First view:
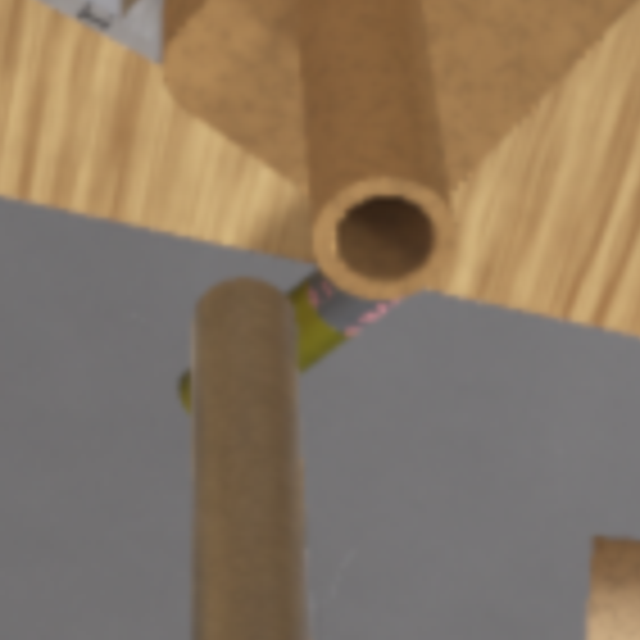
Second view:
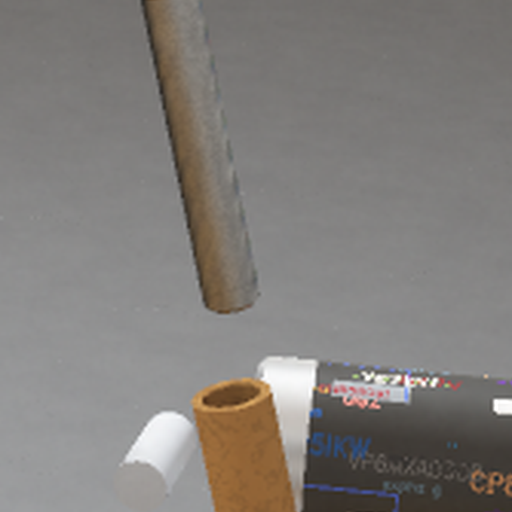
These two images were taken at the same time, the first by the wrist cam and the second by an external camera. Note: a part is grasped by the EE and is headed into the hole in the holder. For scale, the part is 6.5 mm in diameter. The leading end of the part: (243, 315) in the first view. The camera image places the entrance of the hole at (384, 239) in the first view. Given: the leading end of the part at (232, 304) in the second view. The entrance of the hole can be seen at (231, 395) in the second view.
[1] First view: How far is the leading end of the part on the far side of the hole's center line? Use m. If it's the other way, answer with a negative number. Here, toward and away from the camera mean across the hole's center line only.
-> -0.005
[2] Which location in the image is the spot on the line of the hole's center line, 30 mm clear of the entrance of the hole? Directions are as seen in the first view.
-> (414, 506)
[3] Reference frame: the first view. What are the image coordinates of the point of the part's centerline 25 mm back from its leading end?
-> (249, 560)
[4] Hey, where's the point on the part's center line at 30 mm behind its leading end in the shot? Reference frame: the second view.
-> (182, 56)
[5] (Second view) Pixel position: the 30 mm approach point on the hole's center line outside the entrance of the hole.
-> (182, 161)
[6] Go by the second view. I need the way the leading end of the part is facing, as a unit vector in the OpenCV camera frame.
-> [0.21, 0.94, 0.27]
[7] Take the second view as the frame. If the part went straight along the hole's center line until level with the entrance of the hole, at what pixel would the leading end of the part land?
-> (257, 423)
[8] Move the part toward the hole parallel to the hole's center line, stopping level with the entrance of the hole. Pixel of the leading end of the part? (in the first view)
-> (238, 192)
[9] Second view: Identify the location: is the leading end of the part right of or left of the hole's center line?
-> Right
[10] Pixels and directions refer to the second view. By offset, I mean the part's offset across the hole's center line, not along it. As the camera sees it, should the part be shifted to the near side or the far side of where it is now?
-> the far side
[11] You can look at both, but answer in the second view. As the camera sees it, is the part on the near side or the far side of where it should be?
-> the near side
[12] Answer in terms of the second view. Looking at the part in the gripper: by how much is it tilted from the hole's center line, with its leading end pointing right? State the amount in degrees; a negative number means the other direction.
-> 0
